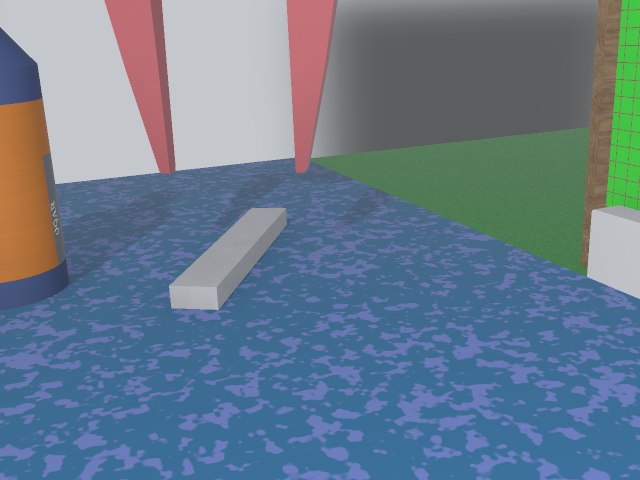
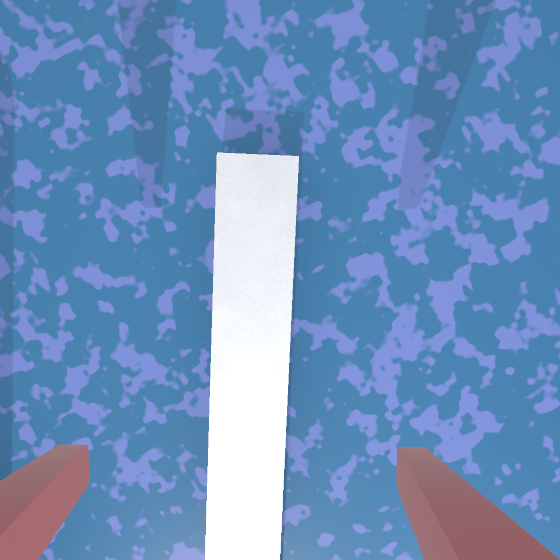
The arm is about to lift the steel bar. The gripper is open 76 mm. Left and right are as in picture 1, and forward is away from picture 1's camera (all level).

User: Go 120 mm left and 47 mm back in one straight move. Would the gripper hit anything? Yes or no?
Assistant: Yes
